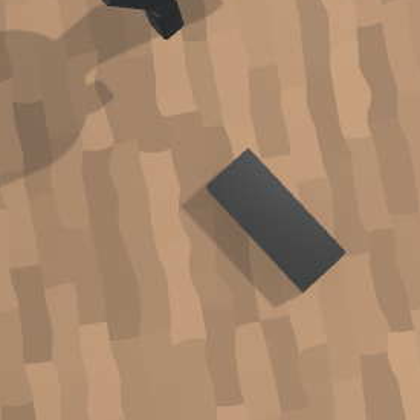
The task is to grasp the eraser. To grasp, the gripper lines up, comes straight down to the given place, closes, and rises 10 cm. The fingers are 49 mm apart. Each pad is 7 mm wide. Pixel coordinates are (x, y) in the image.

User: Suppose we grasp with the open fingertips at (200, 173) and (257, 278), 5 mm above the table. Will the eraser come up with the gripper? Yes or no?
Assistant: No
